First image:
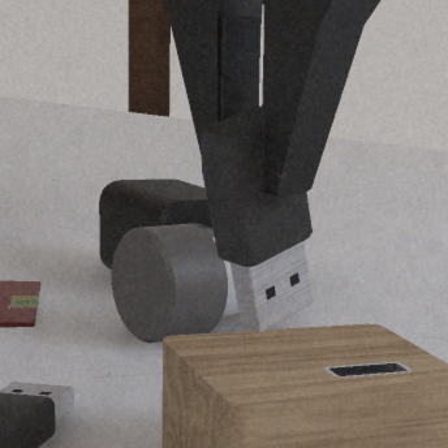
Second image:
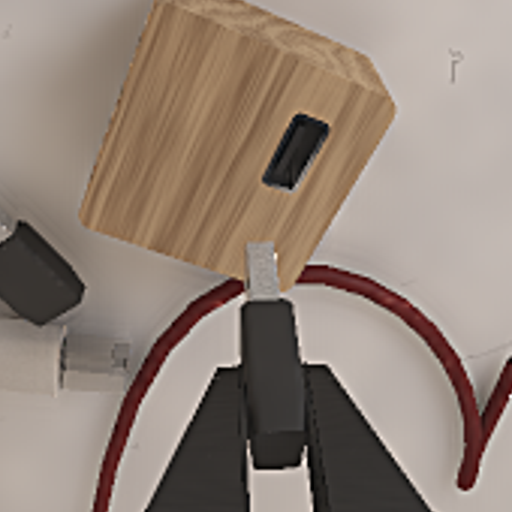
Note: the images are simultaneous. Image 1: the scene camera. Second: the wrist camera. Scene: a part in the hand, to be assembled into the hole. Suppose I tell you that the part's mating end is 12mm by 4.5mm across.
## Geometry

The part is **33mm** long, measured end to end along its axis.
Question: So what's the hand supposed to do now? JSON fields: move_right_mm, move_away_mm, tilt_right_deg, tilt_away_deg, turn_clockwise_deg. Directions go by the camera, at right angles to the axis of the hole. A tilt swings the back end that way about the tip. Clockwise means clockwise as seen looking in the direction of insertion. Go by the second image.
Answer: {"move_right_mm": 8.6, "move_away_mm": -13.9, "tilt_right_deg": 0, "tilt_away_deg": -17, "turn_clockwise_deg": 24}
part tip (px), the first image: (278, 314)
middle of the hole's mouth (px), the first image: (368, 369)
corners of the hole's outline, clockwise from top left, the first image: (327, 368), (396, 363), (408, 371), (339, 376)
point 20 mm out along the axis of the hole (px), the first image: (373, 253)
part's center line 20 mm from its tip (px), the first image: (258, 199)
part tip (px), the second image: (258, 264)
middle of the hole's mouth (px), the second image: (295, 154)
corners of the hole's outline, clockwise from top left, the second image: (298, 117), (326, 128), (292, 190), (265, 180)
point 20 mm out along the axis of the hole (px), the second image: (308, 217)
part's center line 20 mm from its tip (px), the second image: (269, 370)
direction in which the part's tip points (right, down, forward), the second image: [-0.07, -0.76, 0.64]
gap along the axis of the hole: 10.4 mm
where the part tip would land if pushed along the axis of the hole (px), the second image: (255, 230)
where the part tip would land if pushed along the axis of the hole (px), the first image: (276, 377)
